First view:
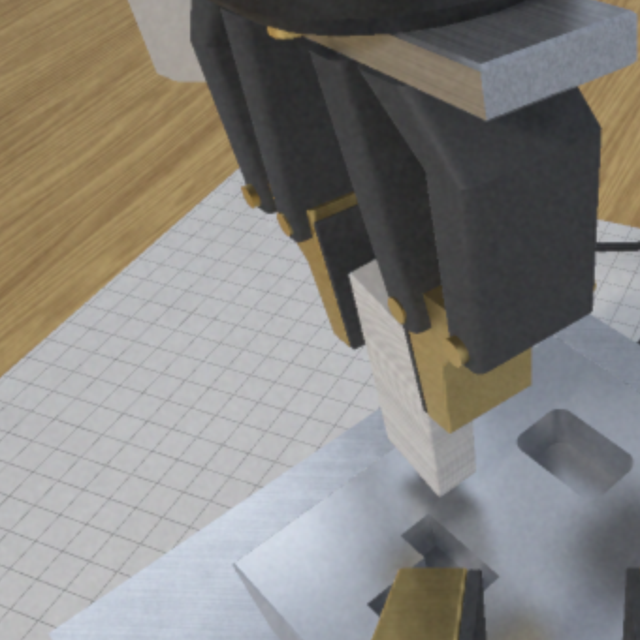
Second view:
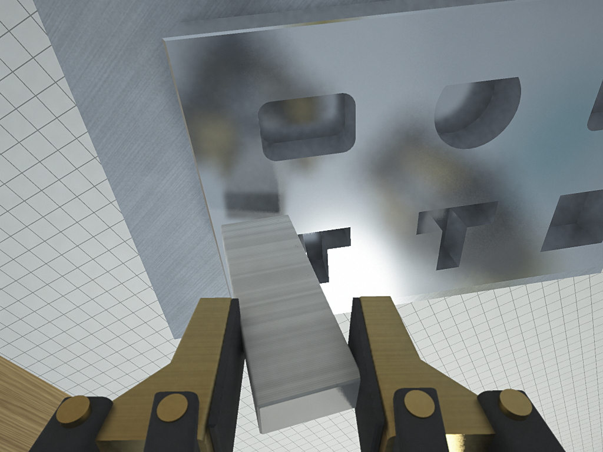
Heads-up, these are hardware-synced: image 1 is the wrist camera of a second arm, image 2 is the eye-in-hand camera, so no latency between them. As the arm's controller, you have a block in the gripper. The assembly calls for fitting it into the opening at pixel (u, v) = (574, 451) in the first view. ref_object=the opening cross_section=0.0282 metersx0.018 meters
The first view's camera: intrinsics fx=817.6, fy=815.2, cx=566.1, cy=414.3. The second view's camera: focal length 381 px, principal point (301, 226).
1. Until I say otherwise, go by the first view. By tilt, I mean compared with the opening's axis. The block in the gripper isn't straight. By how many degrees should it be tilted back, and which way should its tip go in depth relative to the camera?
9°, tip toward the camera
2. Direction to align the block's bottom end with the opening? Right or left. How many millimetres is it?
34.9 mm right
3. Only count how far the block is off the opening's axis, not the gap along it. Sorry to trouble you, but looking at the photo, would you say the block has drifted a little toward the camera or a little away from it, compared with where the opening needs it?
toward
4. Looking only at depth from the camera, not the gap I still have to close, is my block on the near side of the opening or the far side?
It's on the near side.
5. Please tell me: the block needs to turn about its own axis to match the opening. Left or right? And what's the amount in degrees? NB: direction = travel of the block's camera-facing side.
5 degrees right
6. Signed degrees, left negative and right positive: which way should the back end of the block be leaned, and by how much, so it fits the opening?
-3°
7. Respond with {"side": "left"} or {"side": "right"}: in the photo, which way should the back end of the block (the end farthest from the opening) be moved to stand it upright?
{"side": "left"}
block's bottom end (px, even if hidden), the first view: (431, 454)
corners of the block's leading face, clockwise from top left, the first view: (389, 437), (424, 415), (474, 471), (440, 496)
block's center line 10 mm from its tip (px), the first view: (428, 433)
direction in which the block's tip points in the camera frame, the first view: [-0.06, 0.54, 0.84]
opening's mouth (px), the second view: (308, 128)
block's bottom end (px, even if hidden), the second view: (255, 233)
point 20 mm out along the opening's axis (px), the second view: (320, 156)
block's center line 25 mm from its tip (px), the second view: (273, 288)
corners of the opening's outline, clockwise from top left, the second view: (255, 103), (355, 91), (355, 151), (264, 162)
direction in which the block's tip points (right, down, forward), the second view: [-0.28, -0.58, 0.77]
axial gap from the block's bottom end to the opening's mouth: 8.0 mm
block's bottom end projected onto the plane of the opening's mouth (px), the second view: (255, 219)
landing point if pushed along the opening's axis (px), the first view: (436, 474)
